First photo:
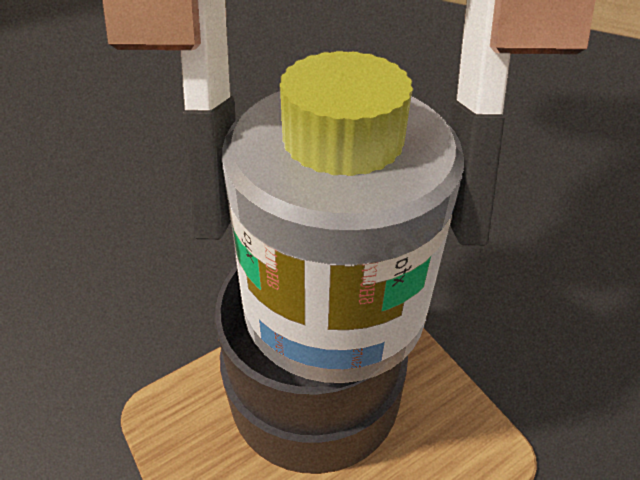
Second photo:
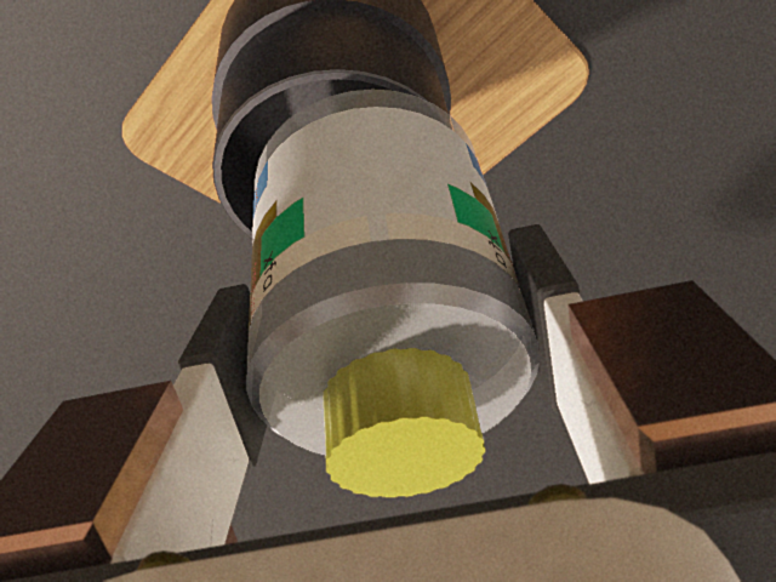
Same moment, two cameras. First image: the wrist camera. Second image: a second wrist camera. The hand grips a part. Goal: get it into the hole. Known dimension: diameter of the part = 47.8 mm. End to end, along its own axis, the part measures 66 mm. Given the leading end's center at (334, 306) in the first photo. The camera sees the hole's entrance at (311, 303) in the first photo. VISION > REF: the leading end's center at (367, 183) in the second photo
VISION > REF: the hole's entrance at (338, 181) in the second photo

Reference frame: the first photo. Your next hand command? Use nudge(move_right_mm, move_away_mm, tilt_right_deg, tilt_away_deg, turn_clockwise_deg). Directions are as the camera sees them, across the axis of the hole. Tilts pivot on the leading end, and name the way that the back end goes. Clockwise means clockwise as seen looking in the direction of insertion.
nudge(-6.1, 1.9, -1, -2, 0)
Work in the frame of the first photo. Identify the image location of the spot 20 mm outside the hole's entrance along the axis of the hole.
(310, 255)
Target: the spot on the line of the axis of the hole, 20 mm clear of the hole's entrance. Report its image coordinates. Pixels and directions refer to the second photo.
(342, 246)
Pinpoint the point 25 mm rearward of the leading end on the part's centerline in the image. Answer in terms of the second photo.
(379, 265)
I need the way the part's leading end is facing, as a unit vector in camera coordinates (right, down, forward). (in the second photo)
[-0.11, -0.73, 0.67]
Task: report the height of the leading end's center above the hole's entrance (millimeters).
1
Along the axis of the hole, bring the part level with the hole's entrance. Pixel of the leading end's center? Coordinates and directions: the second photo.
(367, 180)
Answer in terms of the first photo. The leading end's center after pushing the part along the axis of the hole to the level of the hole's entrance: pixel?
(334, 309)
